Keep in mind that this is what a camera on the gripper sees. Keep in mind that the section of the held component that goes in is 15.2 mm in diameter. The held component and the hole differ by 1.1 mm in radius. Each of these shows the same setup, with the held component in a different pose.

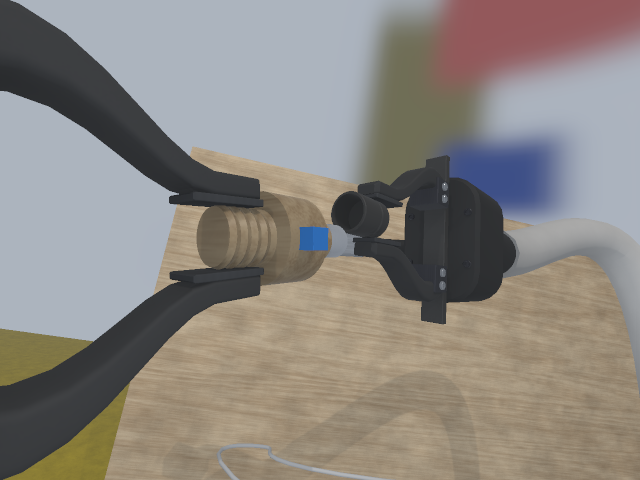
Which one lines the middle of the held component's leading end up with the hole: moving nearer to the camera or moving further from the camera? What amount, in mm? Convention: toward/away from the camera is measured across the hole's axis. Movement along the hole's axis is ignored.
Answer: 2 mm nearer
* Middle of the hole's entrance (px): (347, 211)
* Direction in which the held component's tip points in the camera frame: [0.64, 0.03, 0.76]

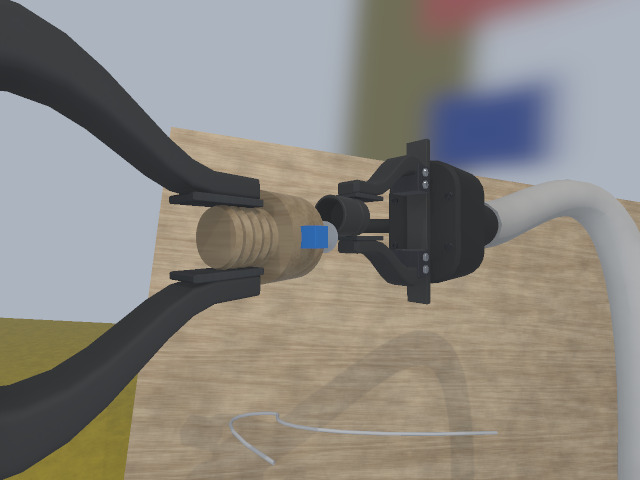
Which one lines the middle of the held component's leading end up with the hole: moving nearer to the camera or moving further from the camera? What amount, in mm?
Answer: 1 mm nearer
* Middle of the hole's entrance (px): (328, 215)
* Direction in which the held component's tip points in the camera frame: [0.55, 0.00, 0.83]

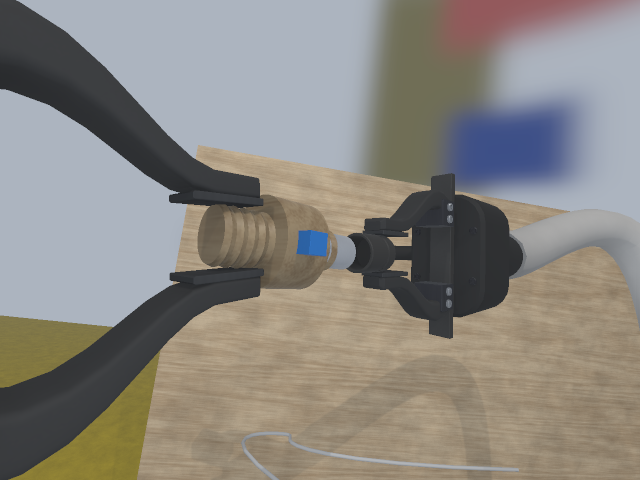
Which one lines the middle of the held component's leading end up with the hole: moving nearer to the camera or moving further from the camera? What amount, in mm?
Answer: 2 mm further
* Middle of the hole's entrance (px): (355, 252)
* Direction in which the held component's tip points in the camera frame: [0.72, 0.13, 0.68]

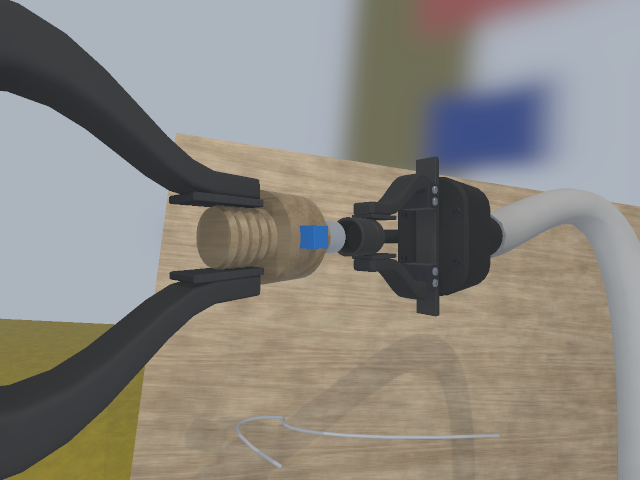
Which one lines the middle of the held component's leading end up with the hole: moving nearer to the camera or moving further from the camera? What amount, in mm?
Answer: 0 mm
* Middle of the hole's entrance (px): (346, 236)
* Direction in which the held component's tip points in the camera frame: [0.63, 0.00, 0.78]

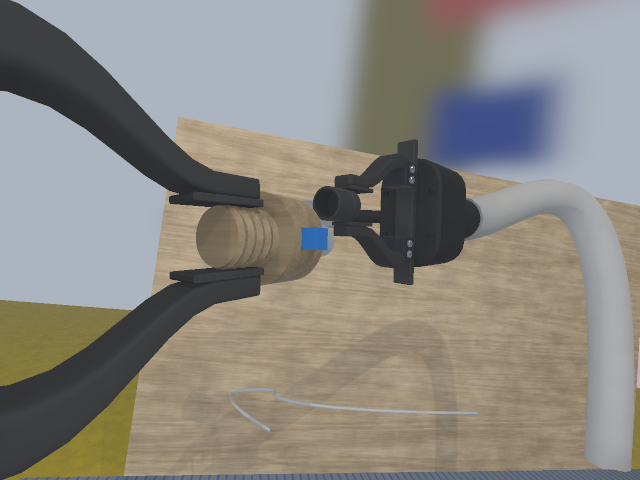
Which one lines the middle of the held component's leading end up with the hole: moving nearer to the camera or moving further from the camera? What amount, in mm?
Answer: 17 mm further
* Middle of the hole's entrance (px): (325, 203)
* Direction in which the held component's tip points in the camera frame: [0.52, 0.03, 0.85]
